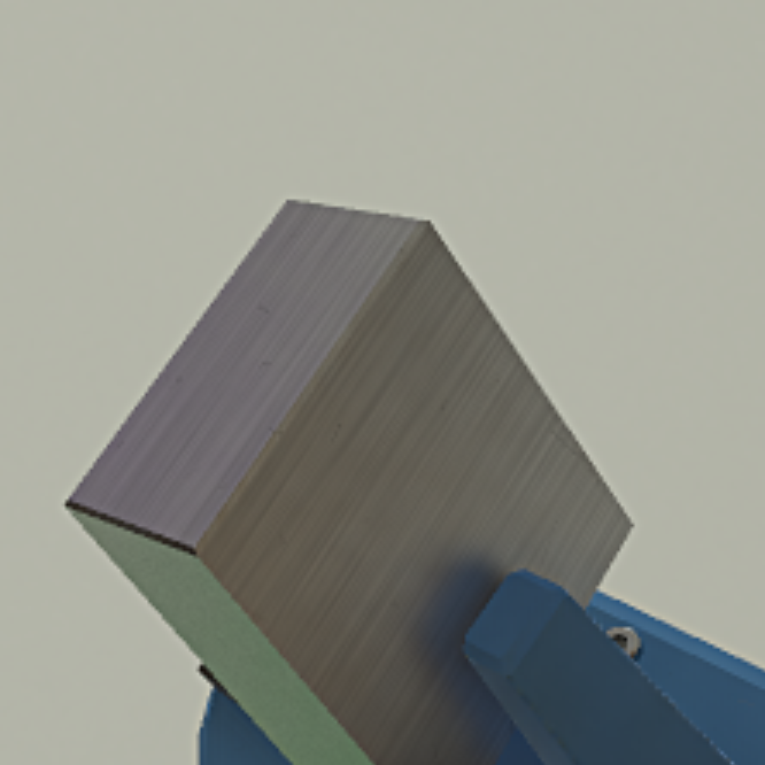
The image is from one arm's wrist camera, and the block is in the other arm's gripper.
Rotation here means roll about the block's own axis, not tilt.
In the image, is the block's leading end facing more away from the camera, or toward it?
toward
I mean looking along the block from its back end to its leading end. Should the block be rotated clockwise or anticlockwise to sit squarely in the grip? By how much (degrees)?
anticlockwise, 6.2°
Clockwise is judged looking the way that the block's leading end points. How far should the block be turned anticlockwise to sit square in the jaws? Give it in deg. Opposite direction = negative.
6.2
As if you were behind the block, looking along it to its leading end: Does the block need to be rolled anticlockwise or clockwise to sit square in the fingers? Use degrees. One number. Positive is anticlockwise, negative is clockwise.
6.2
